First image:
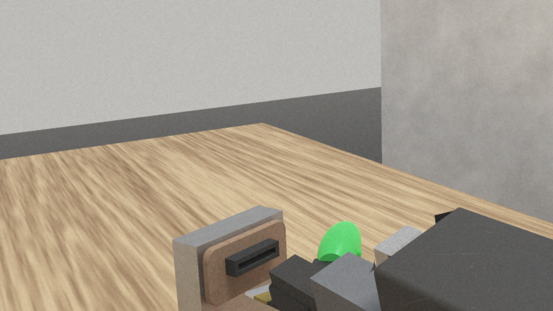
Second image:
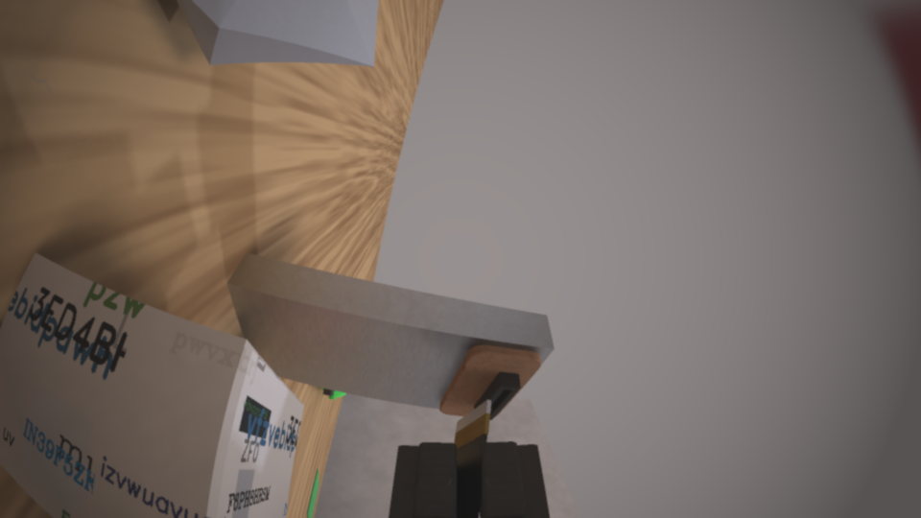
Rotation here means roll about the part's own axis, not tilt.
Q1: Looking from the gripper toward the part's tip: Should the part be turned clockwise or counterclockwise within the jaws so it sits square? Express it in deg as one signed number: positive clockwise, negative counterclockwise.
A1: -26
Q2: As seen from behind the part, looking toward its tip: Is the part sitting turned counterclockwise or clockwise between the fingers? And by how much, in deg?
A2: 26° clockwise
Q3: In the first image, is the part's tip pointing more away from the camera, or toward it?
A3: Away
